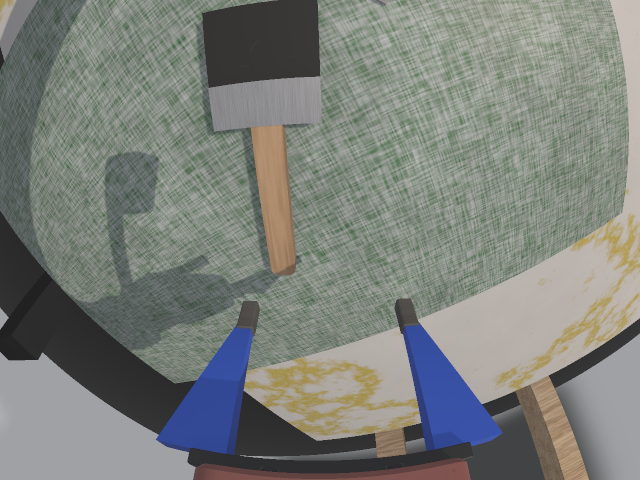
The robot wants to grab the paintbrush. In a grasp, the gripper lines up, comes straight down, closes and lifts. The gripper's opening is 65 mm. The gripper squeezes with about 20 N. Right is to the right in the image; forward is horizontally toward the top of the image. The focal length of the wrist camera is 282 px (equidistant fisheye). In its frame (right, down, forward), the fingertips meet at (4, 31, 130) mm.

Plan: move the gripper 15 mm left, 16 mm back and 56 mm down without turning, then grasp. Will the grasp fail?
Yes.

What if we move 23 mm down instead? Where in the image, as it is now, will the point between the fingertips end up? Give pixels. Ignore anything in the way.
(326, 273)

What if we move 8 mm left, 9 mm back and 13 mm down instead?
(312, 298)
